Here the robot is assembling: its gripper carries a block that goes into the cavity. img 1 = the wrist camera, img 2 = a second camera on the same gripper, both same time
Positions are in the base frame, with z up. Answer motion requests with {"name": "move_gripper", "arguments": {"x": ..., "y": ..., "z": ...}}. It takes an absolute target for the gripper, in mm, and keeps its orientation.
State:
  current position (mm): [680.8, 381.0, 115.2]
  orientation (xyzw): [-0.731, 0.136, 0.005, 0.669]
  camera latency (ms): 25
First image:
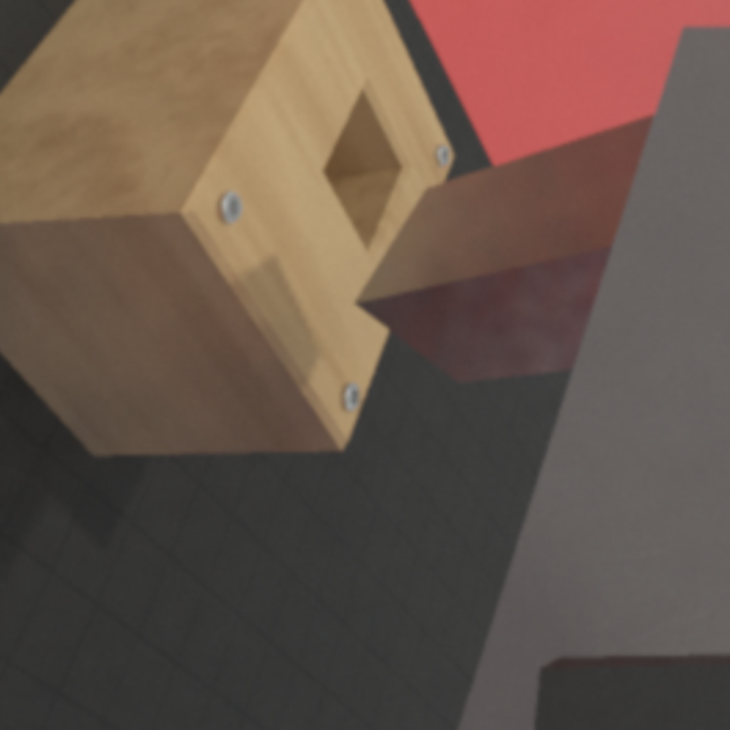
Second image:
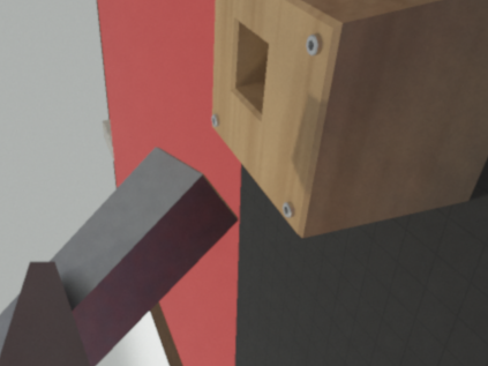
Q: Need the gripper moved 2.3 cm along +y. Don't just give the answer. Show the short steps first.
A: Now at [680.8, 381.0, 115.2]
Move by [0.0, 23.0, 0.0]
x: 680.8 + 0.0 = 680.8
y: 381.0 + 23.0 = 404.0
z: 115.2 + 0.0 = 115.2
So: {"name": "move_gripper", "arguments": {"x": 680.8, "y": 404.0, "z": 115.2}}
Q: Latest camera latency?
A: 25 ms
